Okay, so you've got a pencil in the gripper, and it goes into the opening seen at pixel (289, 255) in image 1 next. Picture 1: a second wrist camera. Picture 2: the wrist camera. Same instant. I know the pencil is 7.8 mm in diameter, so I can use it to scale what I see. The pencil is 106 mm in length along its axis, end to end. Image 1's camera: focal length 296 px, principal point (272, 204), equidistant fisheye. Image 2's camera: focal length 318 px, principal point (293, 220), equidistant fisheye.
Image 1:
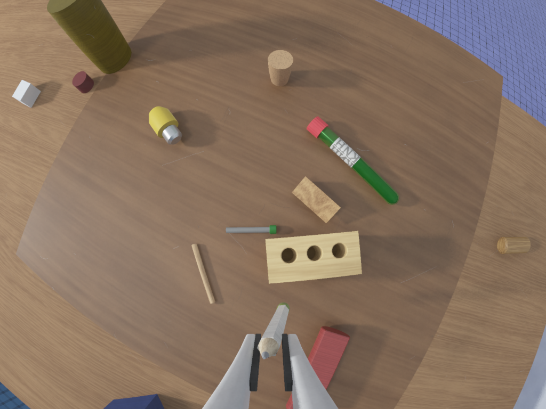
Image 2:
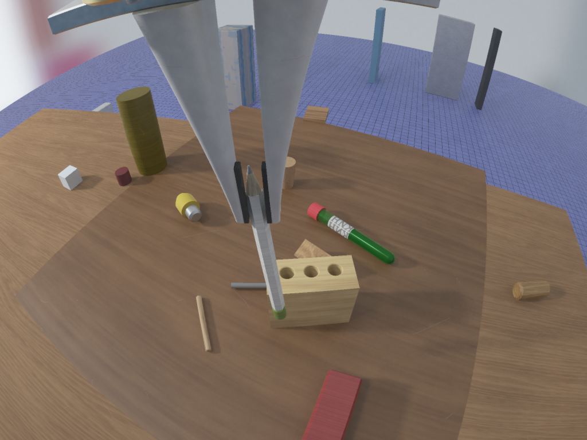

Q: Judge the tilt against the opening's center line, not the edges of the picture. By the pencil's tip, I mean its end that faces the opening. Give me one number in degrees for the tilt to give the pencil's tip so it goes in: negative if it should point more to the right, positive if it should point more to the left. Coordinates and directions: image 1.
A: +5°
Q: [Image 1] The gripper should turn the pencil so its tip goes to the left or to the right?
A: So the tip goes to the left.
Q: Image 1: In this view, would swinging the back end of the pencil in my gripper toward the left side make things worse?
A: Yes
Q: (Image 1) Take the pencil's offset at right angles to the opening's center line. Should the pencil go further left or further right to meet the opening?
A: right
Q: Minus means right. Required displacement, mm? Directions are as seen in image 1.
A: -3.6 mm
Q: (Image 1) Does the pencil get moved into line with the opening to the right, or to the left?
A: right
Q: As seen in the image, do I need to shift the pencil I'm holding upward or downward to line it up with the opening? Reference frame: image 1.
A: upward
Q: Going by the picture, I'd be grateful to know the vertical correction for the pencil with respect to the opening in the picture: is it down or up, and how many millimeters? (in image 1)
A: Up, 34.0 mm
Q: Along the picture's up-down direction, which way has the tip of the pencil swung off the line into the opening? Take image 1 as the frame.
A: Downward
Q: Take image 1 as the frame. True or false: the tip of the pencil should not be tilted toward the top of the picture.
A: False
